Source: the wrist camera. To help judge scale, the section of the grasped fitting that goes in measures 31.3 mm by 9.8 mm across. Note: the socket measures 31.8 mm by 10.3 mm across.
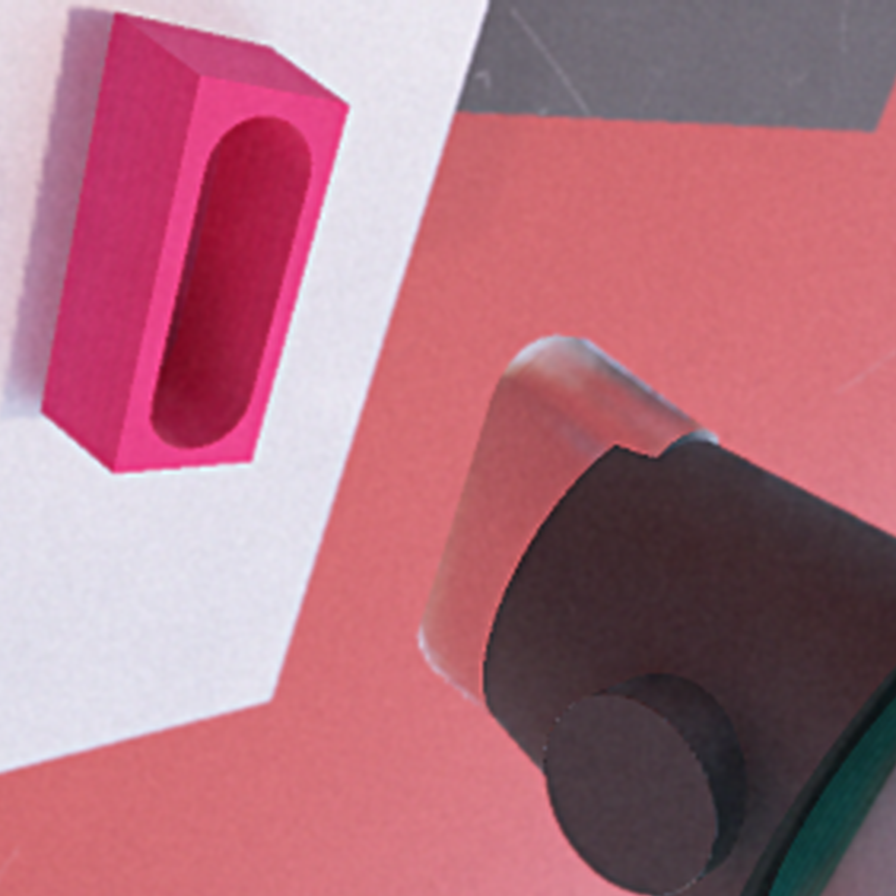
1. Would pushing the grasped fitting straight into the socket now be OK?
Not yet. Roll the grasped fitting 3° clockwise, as seen from its back end. Shift the grasped fitting 0.54 cm to the far side. Then guide it straight in.

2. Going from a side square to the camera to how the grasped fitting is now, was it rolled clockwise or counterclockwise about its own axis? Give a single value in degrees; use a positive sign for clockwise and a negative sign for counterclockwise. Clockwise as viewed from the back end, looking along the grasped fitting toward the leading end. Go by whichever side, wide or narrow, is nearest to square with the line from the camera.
-34
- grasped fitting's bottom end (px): (498, 506)
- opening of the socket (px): (230, 293)
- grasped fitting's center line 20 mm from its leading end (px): (687, 655)
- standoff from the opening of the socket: 3.63 cm
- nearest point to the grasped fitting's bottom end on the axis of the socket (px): (527, 529)
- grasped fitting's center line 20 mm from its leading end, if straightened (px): (687, 655)
